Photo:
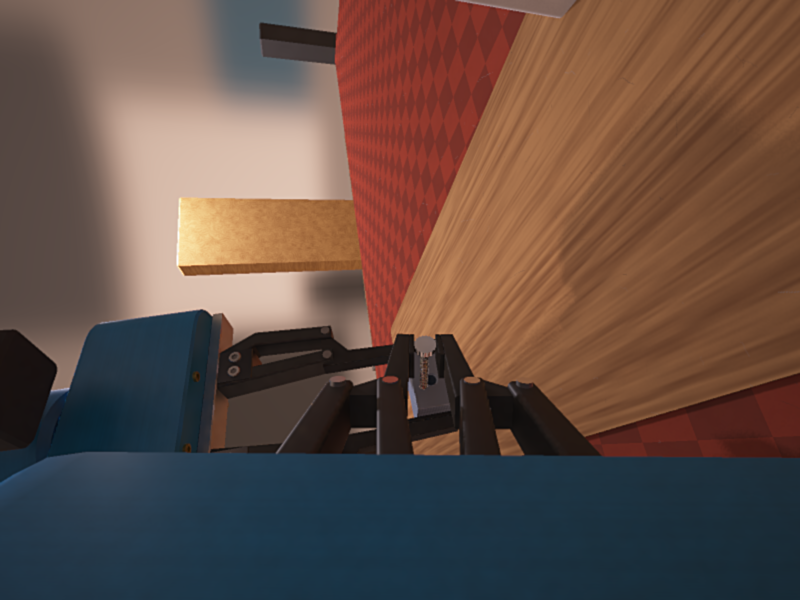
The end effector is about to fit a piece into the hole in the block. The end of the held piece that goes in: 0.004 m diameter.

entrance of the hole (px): (430, 379)
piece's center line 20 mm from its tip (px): (424, 361)
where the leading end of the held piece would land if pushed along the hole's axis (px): (423, 386)
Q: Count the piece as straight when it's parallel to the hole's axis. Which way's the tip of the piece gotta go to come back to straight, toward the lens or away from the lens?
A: Away
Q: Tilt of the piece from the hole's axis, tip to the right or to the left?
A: right
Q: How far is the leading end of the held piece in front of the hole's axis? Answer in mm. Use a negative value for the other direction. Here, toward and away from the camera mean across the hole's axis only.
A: 4.5
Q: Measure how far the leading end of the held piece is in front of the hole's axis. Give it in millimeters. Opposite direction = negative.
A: 4.5
